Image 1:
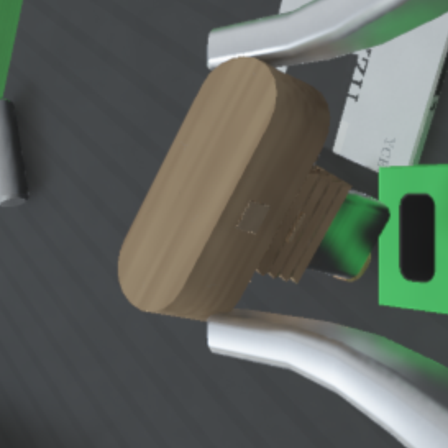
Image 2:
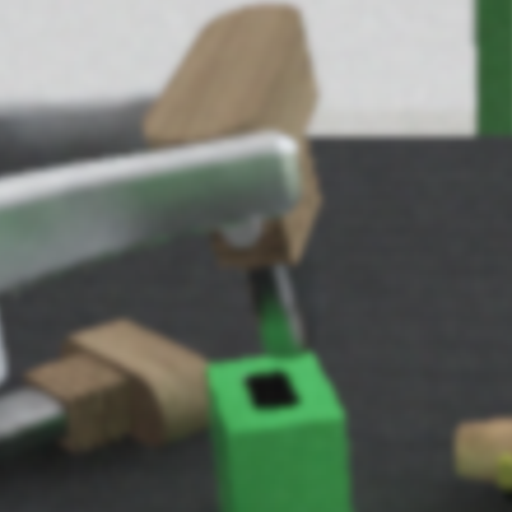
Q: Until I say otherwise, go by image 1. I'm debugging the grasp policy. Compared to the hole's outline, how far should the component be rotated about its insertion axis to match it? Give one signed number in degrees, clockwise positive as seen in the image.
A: -25°
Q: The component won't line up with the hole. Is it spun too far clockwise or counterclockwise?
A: It's spun 25° too far clockwise.
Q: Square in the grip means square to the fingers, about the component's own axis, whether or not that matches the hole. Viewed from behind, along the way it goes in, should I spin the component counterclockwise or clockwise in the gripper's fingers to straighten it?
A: counterclockwise
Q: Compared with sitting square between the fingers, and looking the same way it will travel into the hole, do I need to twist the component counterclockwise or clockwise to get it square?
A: counterclockwise
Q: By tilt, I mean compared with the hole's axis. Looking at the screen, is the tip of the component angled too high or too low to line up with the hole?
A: Too low
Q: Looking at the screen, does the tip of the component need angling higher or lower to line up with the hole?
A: Higher
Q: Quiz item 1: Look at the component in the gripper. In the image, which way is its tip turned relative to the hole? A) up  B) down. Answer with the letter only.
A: B
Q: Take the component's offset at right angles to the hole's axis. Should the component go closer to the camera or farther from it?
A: Closer
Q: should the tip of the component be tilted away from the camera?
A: no
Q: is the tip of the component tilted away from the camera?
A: yes
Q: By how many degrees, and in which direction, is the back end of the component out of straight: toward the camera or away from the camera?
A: 11°, toward the camera
